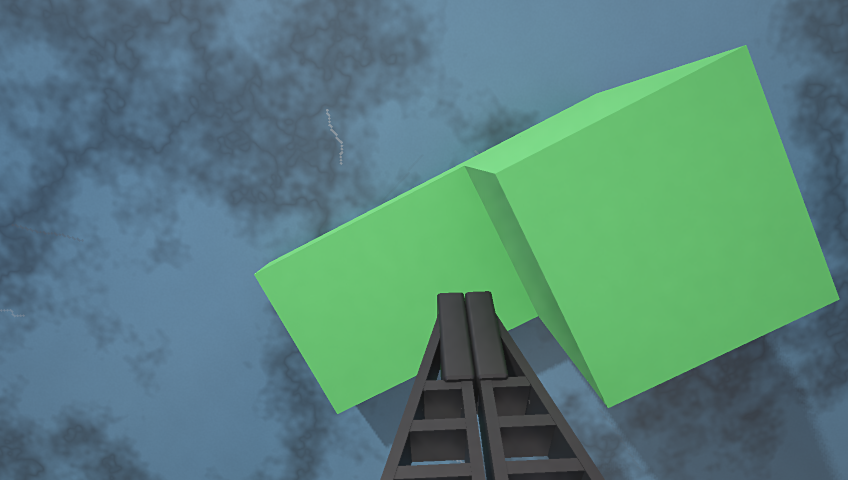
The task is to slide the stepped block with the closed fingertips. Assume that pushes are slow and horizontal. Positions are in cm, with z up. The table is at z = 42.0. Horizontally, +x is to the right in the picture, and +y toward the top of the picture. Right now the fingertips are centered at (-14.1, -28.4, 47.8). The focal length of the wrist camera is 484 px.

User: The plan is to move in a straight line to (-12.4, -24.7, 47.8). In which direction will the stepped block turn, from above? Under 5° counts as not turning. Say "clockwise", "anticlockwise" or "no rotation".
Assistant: clockwise

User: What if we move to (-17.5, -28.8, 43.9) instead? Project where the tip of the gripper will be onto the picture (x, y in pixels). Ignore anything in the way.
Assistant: (340, 283)

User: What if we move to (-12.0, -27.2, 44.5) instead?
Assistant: (525, 237)

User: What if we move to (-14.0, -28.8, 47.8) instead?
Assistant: (468, 325)

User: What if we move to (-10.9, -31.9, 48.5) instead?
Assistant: (605, 466)

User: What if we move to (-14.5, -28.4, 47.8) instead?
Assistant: (448, 311)

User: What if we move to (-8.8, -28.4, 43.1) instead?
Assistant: (609, 264)

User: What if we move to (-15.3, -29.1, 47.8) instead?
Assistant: (413, 339)
